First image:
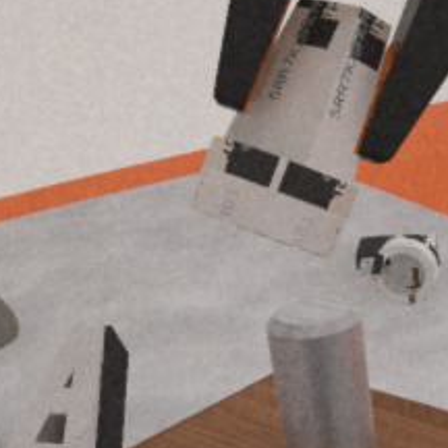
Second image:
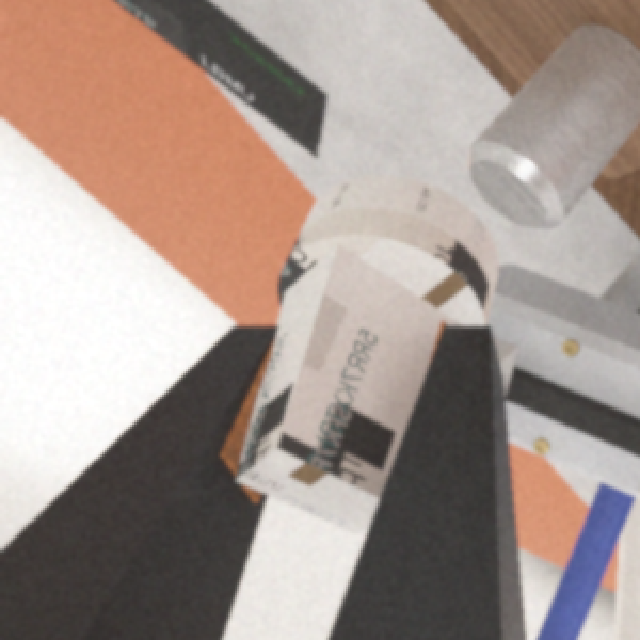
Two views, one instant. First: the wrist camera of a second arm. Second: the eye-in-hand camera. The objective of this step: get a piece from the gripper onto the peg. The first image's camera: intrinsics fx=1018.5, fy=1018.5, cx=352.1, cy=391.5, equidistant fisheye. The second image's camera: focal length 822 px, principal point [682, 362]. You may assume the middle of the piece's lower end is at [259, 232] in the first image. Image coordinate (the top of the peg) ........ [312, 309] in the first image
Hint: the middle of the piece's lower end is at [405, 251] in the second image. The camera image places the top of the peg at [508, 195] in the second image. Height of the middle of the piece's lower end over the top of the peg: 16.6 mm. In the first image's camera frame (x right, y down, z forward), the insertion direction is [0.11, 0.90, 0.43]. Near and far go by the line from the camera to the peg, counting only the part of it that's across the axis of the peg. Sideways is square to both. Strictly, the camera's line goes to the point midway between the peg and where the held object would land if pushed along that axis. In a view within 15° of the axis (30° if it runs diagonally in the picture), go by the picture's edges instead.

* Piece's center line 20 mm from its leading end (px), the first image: [298, 130]
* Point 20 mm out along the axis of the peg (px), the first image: [298, 208]
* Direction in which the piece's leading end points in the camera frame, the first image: [-0.36, 0.92, 0.15]
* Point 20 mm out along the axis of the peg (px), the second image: [431, 286]
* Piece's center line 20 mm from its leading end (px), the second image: [372, 345]
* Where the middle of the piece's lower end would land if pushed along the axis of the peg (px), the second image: [469, 178]
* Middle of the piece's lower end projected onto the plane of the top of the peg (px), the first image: [272, 315]
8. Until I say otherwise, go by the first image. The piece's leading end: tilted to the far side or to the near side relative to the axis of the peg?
Near side
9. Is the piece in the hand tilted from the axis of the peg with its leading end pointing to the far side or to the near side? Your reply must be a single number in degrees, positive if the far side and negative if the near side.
-14.0
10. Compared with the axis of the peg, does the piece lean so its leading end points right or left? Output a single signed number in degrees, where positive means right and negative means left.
-28.5
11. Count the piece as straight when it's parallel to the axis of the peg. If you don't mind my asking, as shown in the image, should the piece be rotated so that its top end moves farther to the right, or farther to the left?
Its top end should move 28.5° farther to the left.
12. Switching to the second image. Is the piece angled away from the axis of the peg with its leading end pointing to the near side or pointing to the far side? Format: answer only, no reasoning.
Far side
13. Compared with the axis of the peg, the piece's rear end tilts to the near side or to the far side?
Near side
